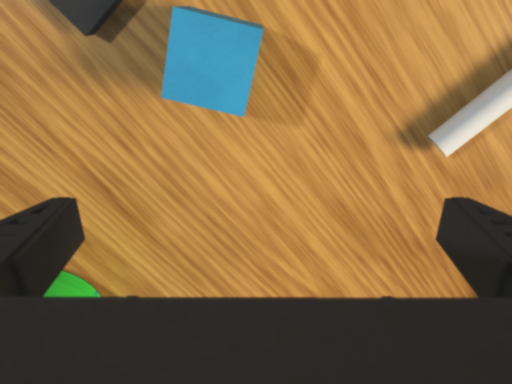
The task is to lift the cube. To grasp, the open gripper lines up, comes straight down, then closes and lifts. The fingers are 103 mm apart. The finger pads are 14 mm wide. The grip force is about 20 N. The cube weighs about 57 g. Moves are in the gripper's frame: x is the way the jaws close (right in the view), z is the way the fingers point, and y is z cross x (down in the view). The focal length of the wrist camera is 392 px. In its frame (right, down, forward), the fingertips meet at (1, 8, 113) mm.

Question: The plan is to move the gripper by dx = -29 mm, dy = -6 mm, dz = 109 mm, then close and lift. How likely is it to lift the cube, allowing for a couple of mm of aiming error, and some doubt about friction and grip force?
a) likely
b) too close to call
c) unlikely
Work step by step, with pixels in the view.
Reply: Open fingertips: (109, 107) and (302, 106)
Their height above the table: 17 mm
Way in: clear.
The fingers overlap it by 23 mm from their tips.
They meet a corner or a slope.
That's too steep for friction to hold.
Answer: c

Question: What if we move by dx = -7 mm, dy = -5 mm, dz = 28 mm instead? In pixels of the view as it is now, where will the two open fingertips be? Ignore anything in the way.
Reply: (92, 166) and (389, 166)

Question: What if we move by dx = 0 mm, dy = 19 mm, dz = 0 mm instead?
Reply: (93, 271) and (427, 272)
